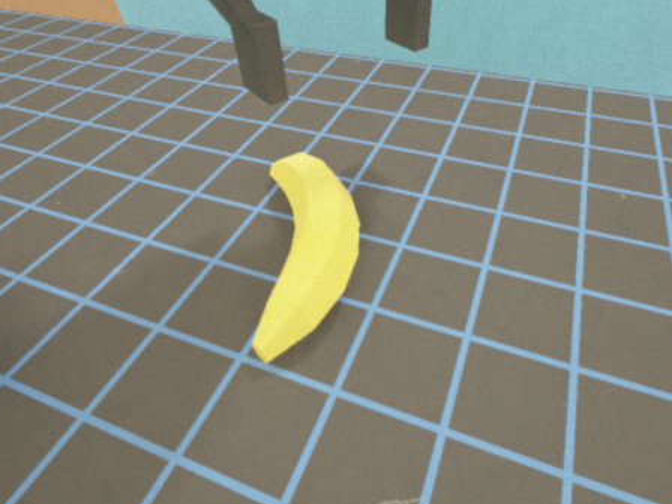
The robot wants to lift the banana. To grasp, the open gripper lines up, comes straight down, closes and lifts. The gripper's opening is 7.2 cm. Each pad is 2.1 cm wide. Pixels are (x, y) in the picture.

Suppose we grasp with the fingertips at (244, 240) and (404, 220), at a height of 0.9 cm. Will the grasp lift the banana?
Yes.
